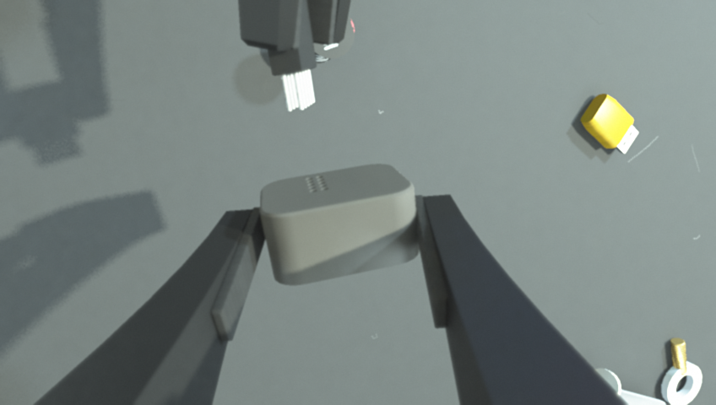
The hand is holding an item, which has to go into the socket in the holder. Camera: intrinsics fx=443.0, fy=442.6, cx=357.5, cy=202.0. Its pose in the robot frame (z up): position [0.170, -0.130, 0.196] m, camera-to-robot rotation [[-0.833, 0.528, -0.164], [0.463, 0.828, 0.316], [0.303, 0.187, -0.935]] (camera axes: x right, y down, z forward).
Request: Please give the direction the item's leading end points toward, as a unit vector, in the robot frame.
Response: [0.33, 0.94, -0.10]
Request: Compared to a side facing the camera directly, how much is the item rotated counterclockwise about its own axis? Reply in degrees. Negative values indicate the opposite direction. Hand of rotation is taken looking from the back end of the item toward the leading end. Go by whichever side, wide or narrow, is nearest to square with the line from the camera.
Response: -15
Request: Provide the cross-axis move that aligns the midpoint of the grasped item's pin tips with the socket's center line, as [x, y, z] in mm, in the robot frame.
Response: [-0.8, 0.1, -1.9]
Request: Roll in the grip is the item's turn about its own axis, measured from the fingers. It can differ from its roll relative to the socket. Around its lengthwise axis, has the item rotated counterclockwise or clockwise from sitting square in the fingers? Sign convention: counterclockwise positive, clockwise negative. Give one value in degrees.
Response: 12
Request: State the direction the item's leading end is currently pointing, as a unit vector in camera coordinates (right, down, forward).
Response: [0.12, 0.93, 0.34]
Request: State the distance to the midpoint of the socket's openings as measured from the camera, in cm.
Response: 10.4 cm
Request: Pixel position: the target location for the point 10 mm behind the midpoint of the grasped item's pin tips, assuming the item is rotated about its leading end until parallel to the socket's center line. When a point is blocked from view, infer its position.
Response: [293, 58]
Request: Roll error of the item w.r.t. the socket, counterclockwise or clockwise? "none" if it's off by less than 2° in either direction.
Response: Clockwise
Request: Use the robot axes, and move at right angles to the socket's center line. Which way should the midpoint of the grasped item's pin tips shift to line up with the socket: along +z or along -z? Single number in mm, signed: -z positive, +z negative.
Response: 1.9
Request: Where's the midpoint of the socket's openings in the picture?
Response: [316, 183]
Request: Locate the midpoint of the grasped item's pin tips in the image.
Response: [301, 106]
